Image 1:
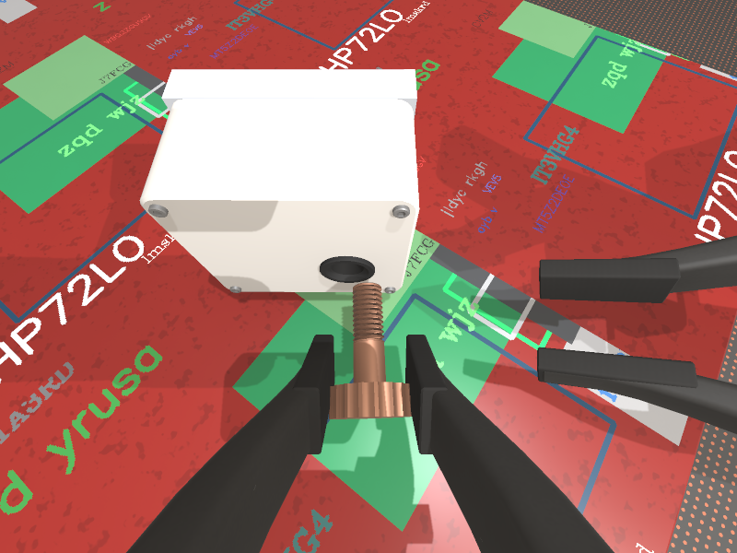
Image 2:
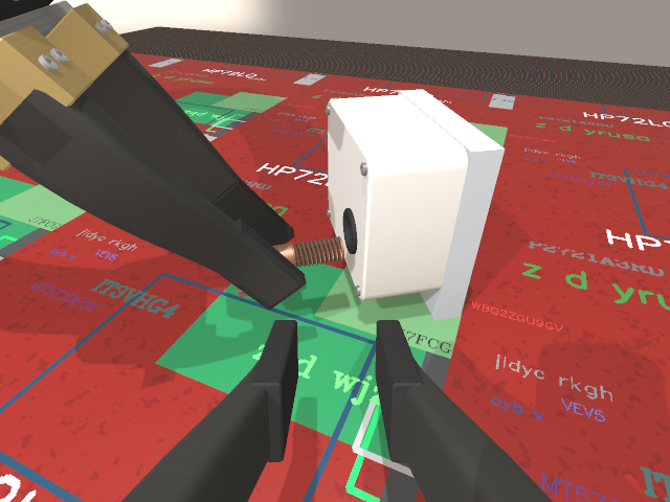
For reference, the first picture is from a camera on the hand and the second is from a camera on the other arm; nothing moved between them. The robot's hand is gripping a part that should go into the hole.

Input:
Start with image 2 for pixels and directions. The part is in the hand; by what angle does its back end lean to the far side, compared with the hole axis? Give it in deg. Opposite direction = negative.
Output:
-2
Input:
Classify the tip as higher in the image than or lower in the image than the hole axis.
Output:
lower
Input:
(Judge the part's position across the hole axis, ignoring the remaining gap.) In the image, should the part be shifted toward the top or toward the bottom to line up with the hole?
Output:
Toward the top
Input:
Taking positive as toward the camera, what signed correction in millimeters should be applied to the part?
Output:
-4.2 mm
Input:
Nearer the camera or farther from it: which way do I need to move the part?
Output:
Farther from it.
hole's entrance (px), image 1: (347, 272)
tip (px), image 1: (367, 287)
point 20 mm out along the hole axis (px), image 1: (345, 321)
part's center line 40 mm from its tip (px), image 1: (370, 392)
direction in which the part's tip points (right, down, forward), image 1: [-0.03, -0.92, 0.40]
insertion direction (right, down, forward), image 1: [0.01, -0.91, 0.40]
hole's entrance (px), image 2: (347, 231)
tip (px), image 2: (341, 248)
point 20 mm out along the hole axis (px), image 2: (305, 236)
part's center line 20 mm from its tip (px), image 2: (298, 255)
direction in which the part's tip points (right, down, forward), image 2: [0.97, -0.15, 0.19]
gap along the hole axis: 4.8 mm
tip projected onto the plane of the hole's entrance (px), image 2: (351, 247)
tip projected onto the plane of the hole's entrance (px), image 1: (367, 276)
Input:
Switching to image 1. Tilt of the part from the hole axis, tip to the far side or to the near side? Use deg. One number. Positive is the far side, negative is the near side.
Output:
0
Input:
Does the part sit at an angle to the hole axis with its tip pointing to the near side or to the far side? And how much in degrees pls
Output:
0 degrees
